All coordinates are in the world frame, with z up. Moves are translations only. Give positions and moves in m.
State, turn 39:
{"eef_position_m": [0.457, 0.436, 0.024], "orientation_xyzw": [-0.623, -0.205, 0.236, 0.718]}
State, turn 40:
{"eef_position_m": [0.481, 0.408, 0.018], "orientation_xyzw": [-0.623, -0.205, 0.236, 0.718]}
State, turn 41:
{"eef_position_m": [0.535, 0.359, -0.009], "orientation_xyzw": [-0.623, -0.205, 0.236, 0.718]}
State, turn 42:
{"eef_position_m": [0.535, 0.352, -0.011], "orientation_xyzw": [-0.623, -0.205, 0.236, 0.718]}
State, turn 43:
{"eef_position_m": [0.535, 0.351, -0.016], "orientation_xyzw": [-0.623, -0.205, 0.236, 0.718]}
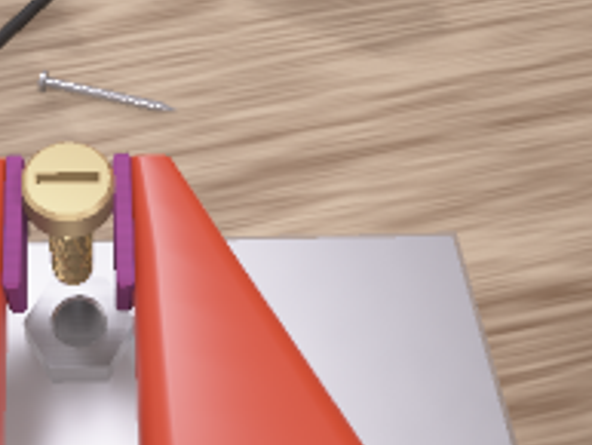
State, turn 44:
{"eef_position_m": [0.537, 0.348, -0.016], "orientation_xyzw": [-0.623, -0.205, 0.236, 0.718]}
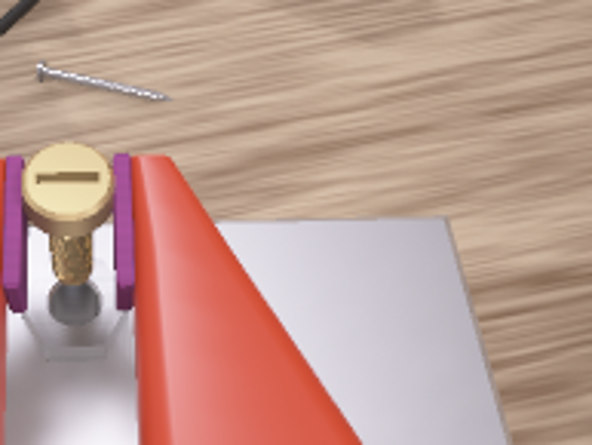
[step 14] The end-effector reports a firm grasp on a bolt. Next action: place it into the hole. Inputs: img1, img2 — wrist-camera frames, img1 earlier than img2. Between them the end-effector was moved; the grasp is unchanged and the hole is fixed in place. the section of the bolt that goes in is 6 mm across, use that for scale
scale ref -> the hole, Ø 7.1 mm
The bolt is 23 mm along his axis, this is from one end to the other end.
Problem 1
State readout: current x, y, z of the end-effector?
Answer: [0.537, 0.348, -0.016]

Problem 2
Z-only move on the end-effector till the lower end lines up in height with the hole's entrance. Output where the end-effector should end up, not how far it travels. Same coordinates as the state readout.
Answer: [0.537, 0.348, -0.026]
